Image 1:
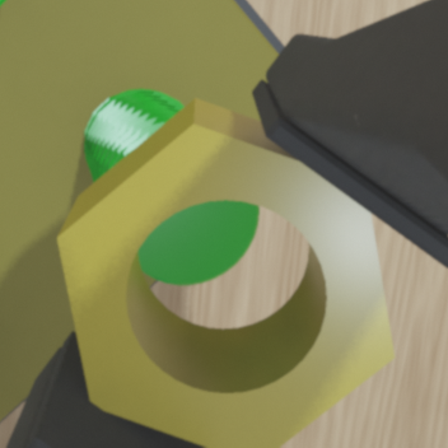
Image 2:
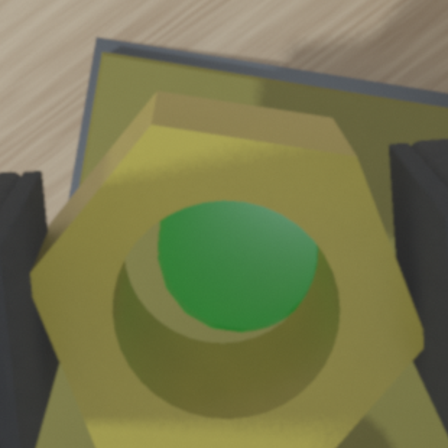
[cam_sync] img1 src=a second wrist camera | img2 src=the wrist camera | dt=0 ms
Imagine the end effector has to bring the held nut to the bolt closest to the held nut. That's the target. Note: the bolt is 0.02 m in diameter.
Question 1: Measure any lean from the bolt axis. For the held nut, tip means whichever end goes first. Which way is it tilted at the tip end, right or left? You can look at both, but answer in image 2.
left

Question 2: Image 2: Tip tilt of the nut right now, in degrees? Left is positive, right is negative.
+6°

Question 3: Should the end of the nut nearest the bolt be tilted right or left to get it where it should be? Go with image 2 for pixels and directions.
right

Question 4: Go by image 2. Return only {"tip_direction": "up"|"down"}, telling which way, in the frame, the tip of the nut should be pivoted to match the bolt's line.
{"tip_direction": "down"}

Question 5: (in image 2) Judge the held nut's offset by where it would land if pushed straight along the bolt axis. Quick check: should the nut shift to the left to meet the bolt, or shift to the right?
It should shift to the right.

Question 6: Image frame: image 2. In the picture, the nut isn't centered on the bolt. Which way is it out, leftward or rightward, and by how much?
Leftward, 1.0 mm

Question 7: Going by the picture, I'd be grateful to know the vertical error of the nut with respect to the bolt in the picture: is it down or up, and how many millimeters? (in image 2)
Up, 1.0 mm

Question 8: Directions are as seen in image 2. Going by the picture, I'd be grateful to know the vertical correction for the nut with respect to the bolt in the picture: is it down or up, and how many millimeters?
Down, 1.0 mm

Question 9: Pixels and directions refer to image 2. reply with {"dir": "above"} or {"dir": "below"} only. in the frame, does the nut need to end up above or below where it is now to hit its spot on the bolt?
{"dir": "below"}
